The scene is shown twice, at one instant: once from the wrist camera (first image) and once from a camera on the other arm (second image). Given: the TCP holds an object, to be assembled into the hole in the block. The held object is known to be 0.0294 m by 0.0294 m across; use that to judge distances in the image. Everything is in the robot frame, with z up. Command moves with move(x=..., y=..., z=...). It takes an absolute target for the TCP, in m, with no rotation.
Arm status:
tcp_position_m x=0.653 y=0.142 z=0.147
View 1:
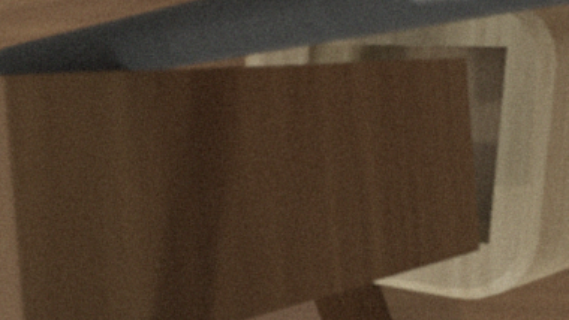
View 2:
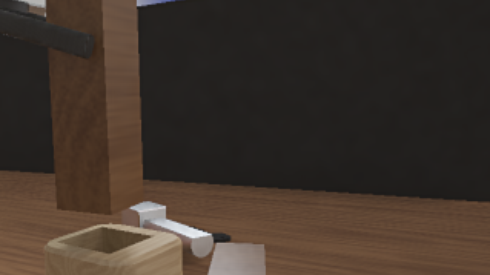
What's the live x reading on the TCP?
0.653

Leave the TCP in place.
move(x=0.653, y=0.142, z=0.147)
